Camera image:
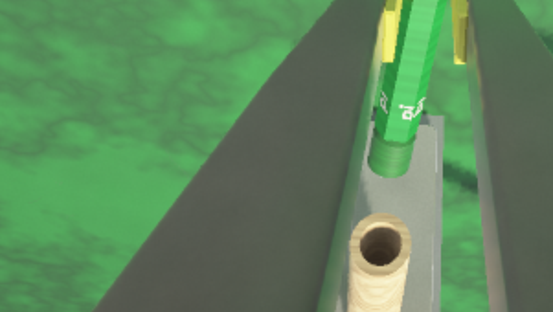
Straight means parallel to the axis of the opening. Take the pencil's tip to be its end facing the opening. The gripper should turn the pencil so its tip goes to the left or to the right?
So the tip goes to the right.

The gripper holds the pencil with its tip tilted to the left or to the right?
The tip is tilted to the left.

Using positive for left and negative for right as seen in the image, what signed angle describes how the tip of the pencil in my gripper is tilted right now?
5°

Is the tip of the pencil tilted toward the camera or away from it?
toward

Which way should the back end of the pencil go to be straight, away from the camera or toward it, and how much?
Toward the camera, 19 degrees.

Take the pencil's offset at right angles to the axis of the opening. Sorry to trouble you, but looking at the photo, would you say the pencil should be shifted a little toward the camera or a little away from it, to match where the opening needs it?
toward

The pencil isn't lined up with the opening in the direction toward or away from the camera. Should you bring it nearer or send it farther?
Nearer

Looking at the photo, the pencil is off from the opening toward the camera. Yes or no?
No
